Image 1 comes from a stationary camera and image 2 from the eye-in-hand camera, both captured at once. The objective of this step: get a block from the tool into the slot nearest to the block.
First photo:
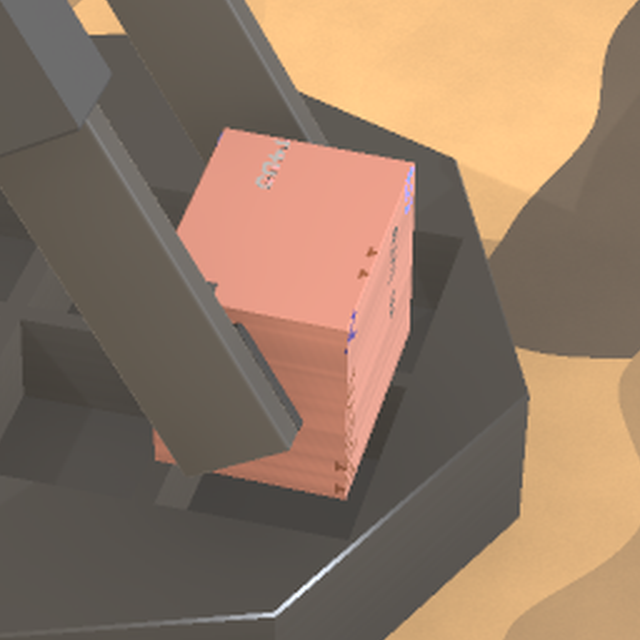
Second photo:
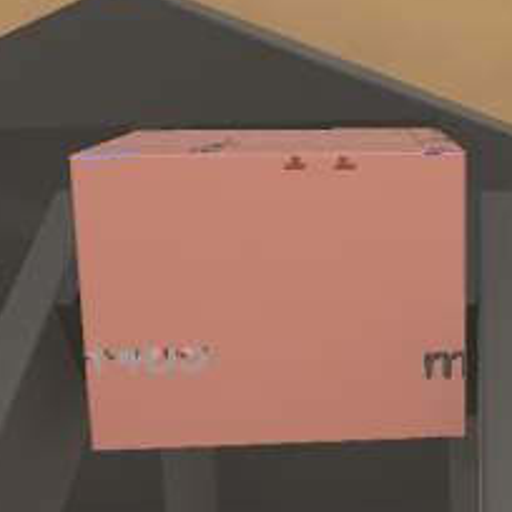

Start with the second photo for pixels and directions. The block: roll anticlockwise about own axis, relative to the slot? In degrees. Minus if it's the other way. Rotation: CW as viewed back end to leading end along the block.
-1
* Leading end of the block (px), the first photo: (284, 395)
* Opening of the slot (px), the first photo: (283, 444)
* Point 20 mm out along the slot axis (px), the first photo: (285, 356)
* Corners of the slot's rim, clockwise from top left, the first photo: (222, 354), (406, 387), (348, 540), (154, 503)
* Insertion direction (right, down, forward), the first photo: [0.00, 0.77, 0.64]
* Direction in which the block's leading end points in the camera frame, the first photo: [0.02, 0.70, 0.72]
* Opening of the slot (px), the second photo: (305, 230)
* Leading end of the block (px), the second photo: (292, 243)
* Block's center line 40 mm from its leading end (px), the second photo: (277, 302)
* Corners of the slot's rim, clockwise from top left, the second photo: (158, 124), (439, 118), (445, 332), (176, 338)
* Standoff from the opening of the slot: 11.1 mm
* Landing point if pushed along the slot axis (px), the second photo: (303, 230)
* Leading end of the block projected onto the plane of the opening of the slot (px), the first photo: (283, 443)
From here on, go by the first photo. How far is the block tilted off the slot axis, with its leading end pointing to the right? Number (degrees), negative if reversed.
+1
